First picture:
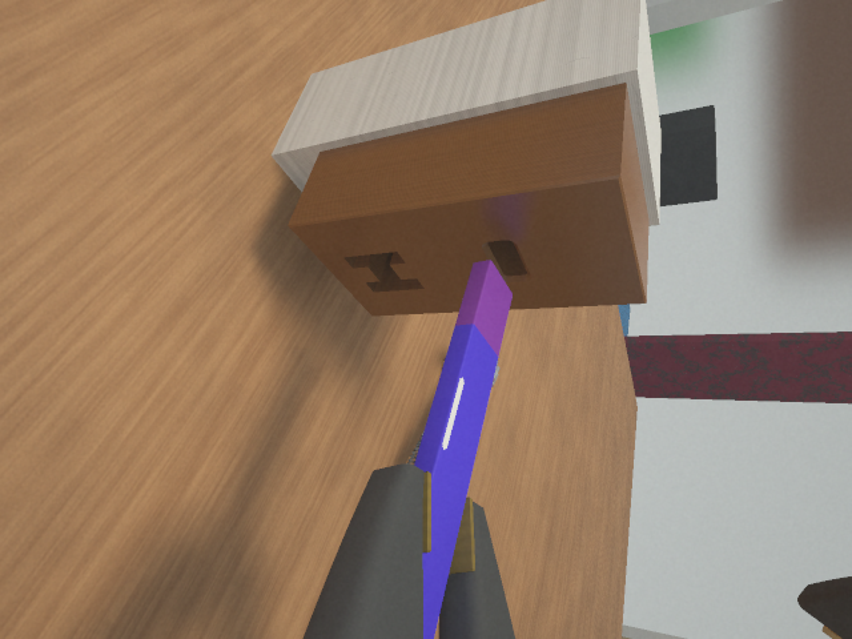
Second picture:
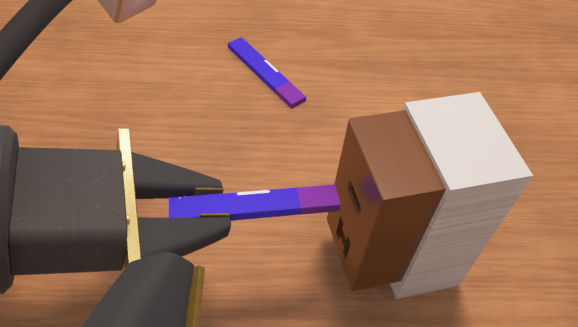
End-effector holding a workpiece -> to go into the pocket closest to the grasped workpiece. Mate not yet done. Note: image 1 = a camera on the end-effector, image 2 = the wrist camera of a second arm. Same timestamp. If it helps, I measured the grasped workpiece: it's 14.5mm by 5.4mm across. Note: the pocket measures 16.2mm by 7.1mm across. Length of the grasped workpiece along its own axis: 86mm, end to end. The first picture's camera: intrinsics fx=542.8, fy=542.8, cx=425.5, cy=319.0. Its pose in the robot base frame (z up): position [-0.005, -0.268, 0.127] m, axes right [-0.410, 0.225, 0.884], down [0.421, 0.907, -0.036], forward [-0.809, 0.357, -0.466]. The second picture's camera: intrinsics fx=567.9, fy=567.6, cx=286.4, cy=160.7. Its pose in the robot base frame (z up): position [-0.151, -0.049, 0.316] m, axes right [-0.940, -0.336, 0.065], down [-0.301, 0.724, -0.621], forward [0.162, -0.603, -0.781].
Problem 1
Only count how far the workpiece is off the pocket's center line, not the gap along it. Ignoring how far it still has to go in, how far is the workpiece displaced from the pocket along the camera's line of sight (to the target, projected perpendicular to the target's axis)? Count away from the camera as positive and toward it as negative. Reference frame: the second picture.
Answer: +3 mm

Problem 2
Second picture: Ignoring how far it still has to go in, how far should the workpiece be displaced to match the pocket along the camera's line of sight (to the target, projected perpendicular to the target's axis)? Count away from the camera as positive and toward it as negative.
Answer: -3 mm

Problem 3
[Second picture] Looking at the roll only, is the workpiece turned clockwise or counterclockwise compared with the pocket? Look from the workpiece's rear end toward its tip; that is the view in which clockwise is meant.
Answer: Counterclockwise
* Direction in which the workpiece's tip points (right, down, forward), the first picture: [0.26, -0.79, 0.55]
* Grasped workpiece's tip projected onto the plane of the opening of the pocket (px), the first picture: (497, 255)
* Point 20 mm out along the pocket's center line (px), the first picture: (496, 324)
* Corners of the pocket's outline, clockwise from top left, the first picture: (485, 245), (510, 242), (527, 278), (504, 280)

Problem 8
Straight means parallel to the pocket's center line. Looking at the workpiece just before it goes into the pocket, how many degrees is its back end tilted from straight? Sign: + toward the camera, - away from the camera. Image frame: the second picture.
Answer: -4°

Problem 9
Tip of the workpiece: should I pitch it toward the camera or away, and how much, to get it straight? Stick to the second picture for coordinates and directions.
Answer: Away, 4°
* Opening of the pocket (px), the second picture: (354, 198)
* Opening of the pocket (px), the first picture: (507, 262)
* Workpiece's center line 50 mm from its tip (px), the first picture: (447, 454)
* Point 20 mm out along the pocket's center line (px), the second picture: (316, 204)
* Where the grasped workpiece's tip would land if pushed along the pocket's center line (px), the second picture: (351, 195)
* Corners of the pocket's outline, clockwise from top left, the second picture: (350, 181), (360, 207), (357, 215), (348, 189)
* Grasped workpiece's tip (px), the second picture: (337, 197)
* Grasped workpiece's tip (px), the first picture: (493, 279)
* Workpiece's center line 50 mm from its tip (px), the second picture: (240, 205)

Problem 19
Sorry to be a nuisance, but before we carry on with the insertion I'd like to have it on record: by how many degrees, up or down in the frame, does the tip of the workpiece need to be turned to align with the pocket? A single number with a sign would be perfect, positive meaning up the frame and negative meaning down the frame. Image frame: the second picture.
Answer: +5°

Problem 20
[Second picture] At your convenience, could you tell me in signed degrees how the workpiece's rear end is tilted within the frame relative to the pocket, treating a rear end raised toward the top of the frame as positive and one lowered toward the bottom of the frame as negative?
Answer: +5°

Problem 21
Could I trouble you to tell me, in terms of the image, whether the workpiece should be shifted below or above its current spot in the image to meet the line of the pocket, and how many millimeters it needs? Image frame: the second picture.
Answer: Below, 2 mm

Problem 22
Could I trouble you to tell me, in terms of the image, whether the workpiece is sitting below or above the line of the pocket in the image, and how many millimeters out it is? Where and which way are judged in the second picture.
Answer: Above, 2 mm
